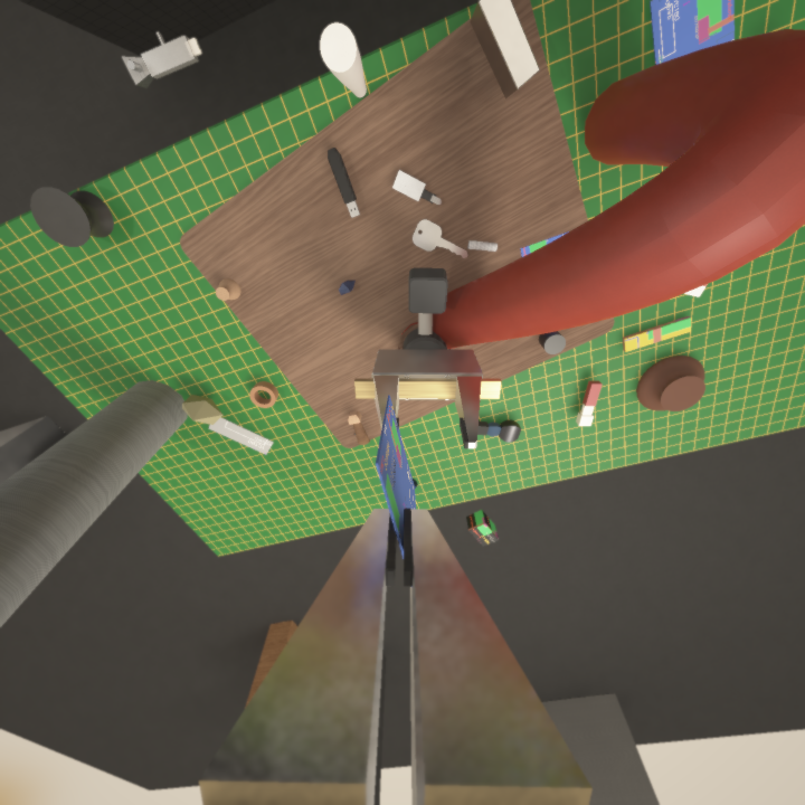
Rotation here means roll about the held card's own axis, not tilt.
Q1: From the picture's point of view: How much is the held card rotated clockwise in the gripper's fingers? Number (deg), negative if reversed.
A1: -15.2
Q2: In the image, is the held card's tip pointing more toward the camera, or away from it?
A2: away
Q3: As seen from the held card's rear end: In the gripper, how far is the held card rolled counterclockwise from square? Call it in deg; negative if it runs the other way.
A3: 15.2
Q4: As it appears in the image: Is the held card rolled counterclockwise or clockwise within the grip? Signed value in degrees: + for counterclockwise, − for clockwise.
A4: 15.2
